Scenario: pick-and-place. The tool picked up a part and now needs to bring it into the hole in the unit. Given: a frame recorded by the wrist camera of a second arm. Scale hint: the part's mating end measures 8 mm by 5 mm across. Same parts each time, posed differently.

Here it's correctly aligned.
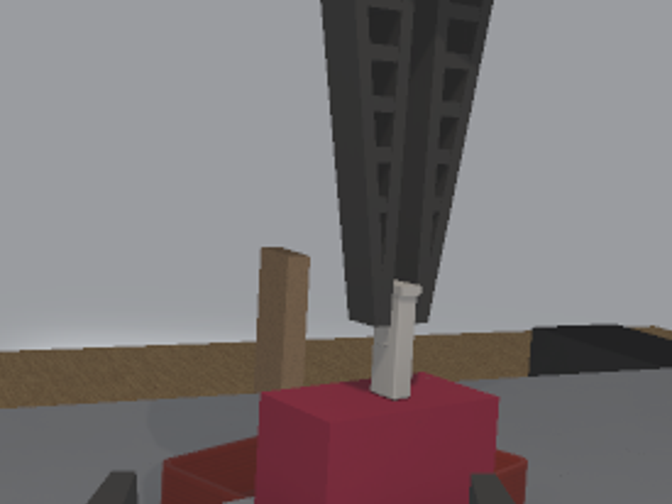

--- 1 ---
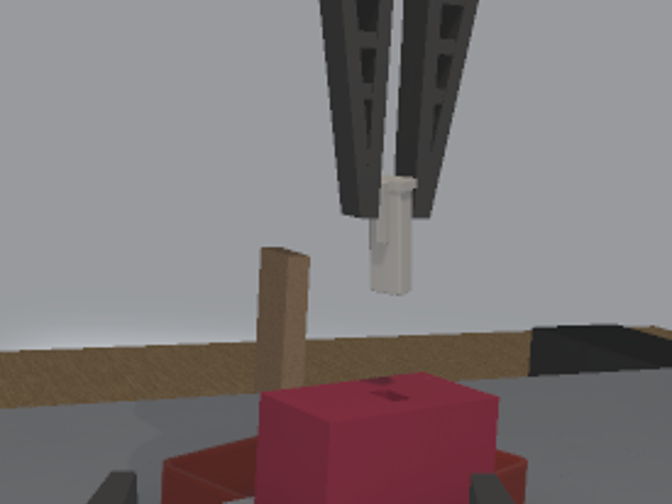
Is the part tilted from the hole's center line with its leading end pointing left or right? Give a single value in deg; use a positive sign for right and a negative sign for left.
4

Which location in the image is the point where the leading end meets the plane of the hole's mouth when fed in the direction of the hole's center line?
[384, 396]

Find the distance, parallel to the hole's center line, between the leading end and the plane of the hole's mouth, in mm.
23.3 mm

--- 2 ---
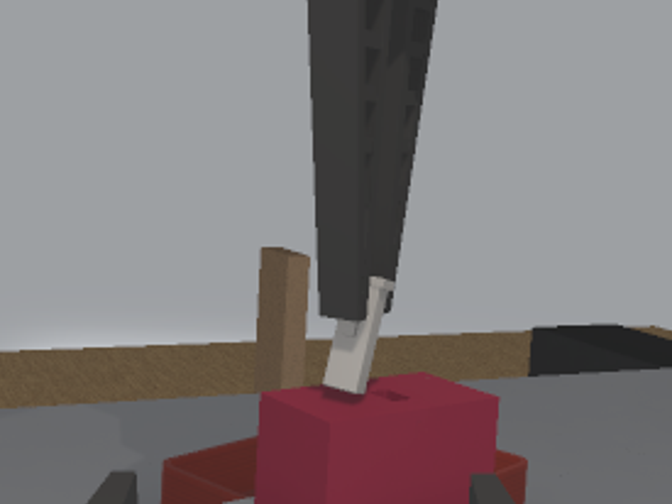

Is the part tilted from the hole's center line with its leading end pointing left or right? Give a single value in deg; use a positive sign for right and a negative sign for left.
-10

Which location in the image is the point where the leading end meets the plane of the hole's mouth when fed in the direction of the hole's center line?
[342, 401]

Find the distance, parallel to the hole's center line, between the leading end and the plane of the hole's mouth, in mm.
2.5 mm

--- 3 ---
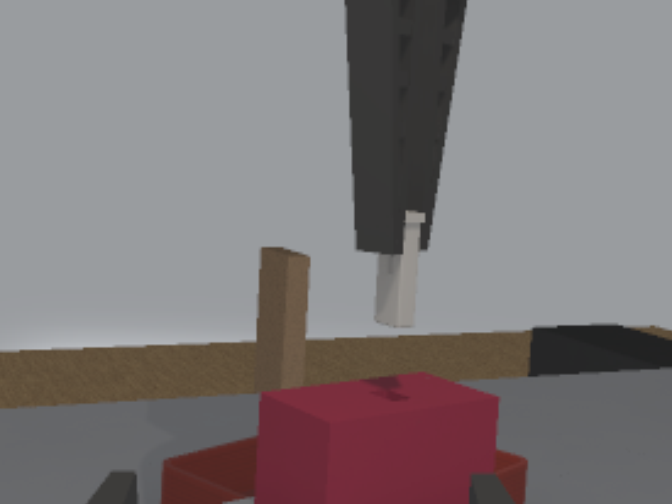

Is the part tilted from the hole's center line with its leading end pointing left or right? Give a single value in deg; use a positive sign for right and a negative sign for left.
0

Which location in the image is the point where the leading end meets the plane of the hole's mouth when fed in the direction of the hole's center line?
[389, 395]

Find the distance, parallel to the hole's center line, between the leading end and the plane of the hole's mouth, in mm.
15.8 mm

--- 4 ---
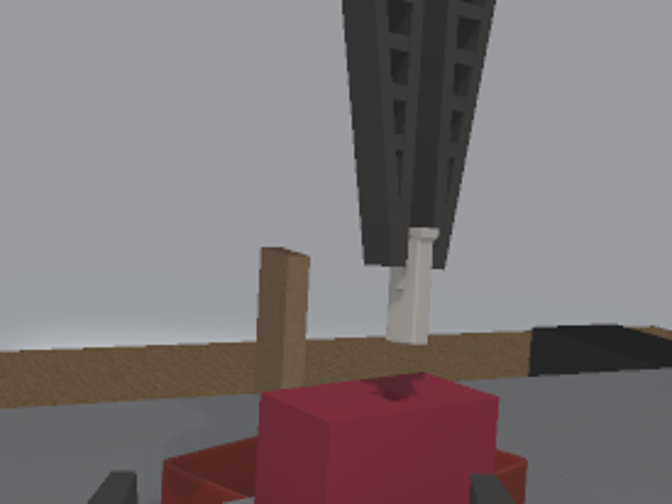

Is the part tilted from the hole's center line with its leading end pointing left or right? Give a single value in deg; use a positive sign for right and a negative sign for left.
0

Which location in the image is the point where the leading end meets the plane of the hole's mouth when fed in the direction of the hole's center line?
[402, 400]

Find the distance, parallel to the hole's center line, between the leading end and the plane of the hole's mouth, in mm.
12.6 mm

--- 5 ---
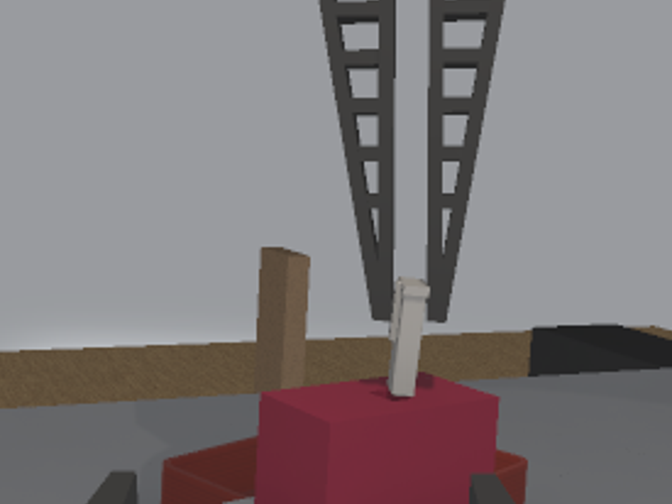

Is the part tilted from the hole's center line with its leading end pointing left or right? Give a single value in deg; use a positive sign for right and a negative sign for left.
-3

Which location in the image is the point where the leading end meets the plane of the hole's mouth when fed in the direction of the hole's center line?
[400, 392]

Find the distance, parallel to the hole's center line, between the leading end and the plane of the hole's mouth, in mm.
0.5 mm

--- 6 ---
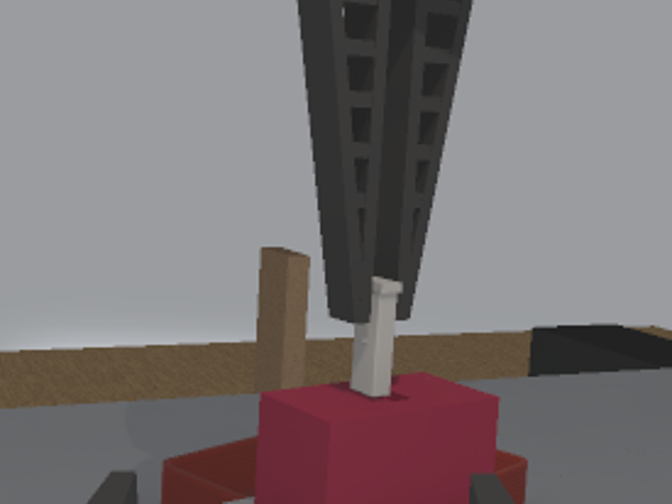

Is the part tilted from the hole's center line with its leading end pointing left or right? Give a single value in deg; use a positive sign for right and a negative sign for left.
-1

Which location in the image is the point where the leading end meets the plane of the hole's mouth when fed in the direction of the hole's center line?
[369, 396]

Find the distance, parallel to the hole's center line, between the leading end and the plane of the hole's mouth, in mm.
0.9 mm

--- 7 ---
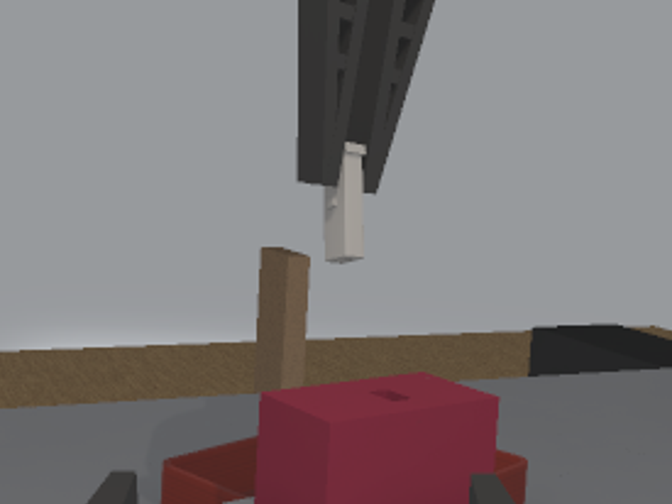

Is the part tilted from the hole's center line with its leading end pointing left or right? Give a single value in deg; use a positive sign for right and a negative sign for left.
5

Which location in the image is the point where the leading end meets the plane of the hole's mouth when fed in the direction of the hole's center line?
[336, 395]

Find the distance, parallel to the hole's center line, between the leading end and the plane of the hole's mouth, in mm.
29.6 mm
